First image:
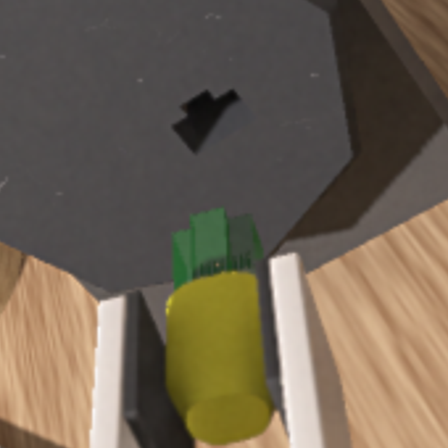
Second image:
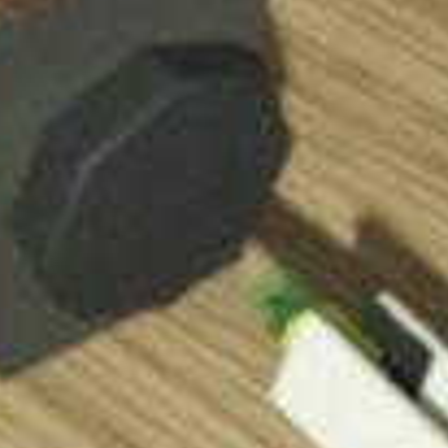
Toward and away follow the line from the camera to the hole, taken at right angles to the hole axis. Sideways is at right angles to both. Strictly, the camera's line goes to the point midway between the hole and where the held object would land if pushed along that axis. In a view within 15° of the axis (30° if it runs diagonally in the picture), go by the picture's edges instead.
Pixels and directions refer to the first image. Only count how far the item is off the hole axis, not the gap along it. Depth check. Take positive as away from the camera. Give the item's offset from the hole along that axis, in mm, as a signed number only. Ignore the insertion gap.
+4

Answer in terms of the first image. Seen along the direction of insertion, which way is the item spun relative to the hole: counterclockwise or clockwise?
It's spun clockwise.
